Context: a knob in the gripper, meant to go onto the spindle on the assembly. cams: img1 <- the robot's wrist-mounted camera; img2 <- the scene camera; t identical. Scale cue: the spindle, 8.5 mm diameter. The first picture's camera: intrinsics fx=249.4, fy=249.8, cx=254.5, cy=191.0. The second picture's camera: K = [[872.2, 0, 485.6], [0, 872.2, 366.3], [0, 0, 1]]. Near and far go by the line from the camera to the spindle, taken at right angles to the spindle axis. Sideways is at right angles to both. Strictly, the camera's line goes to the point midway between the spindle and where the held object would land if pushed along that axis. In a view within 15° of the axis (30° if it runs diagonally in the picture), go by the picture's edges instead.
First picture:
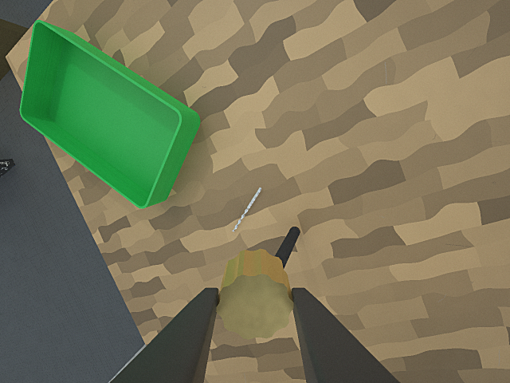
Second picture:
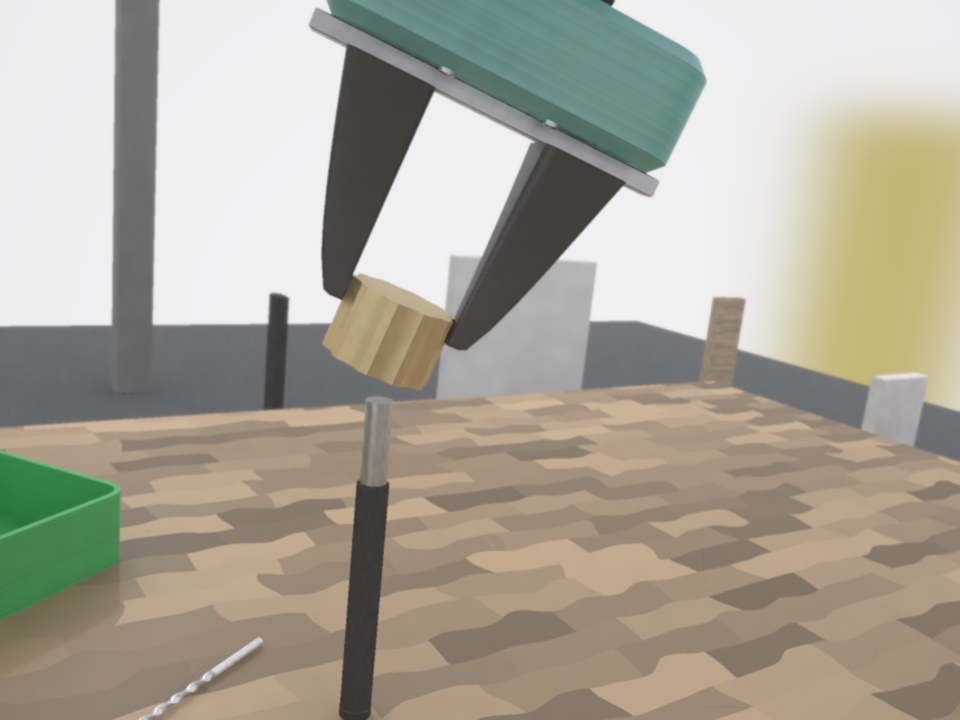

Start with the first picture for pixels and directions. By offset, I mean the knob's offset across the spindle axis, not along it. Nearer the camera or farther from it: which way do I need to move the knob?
Farther from it.

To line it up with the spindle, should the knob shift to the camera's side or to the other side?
the other side

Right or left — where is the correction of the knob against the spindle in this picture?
Right

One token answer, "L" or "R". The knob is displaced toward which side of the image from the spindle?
L

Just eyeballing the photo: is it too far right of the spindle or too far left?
It's too far left.

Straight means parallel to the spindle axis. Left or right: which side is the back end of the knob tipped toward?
Right

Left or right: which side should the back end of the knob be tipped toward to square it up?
Left
